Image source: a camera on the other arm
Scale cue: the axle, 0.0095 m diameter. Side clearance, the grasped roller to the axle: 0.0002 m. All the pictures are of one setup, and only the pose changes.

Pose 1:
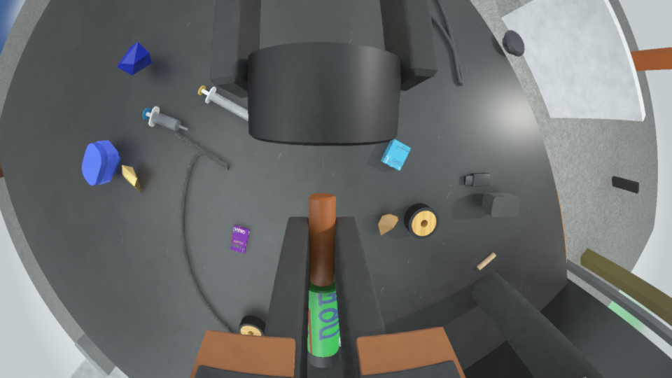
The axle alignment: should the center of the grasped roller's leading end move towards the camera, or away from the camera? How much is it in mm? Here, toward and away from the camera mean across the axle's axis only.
13.8 mm away
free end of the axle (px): (322, 195)

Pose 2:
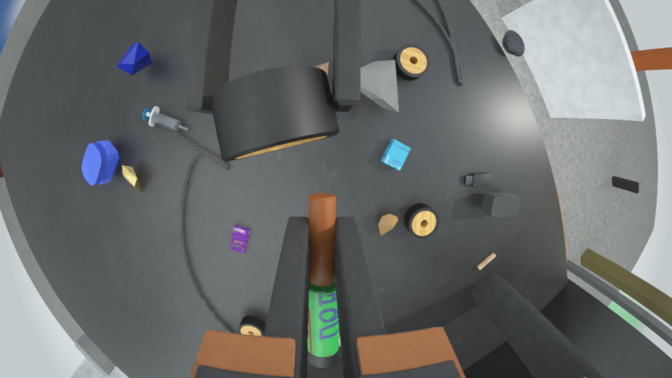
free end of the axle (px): (322, 195)

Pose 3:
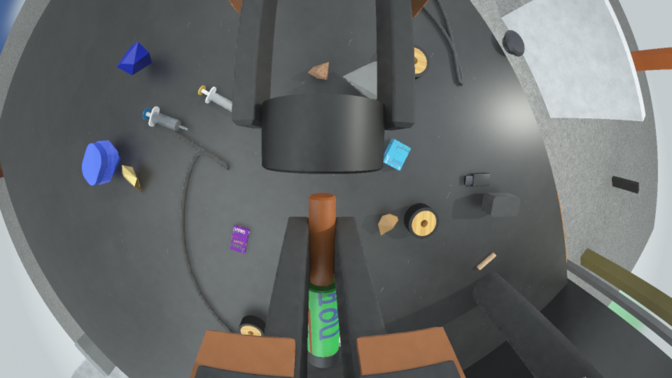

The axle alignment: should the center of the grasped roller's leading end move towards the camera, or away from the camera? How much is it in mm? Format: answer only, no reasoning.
0.0 mm
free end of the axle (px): (322, 195)

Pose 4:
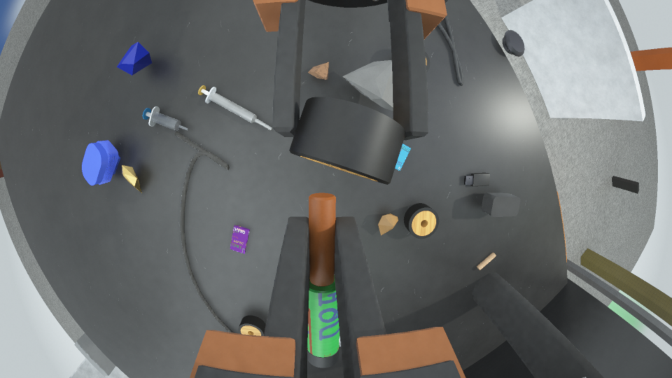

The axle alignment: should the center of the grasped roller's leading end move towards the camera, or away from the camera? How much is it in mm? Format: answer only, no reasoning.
11.6 mm towards
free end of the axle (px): (322, 195)

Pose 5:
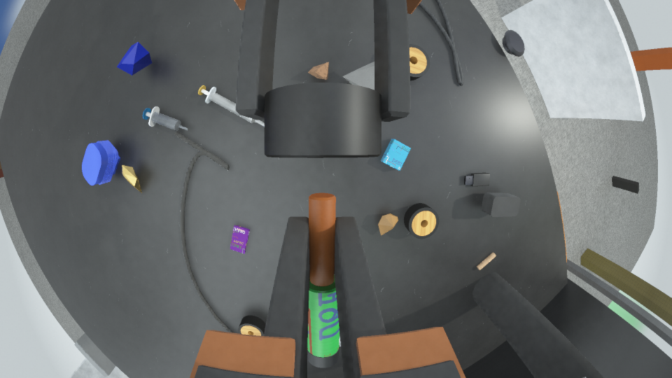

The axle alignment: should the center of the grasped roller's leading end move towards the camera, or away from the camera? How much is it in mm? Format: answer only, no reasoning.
3.7 mm towards
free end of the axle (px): (322, 195)

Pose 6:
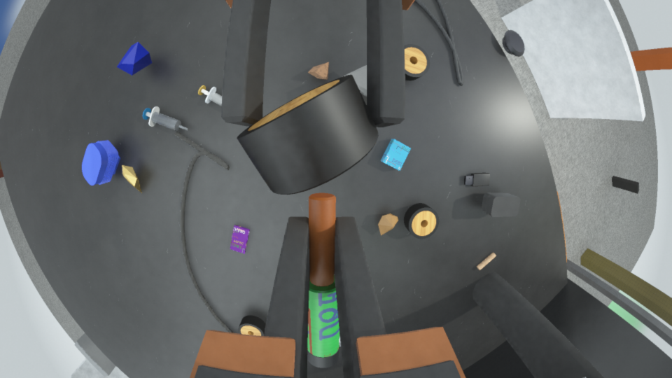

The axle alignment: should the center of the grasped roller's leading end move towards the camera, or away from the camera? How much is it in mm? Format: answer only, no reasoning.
0.0 mm
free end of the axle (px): (322, 195)

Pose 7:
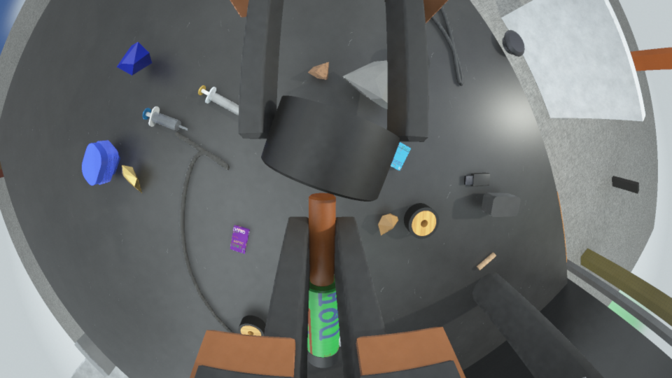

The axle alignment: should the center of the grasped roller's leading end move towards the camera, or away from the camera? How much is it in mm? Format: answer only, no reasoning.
1.9 mm away
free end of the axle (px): (322, 195)

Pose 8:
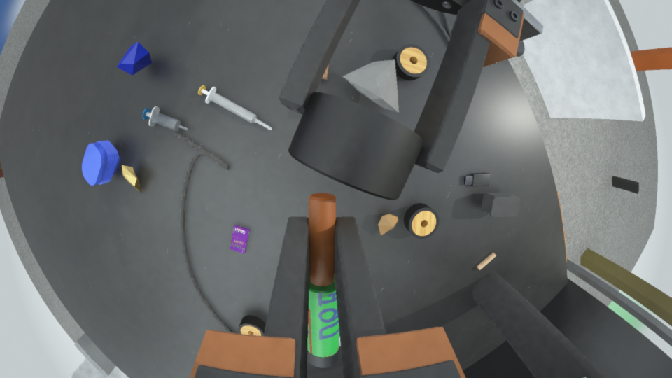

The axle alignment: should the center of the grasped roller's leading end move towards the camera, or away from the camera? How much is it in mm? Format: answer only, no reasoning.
0.3 mm towards
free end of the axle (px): (322, 195)
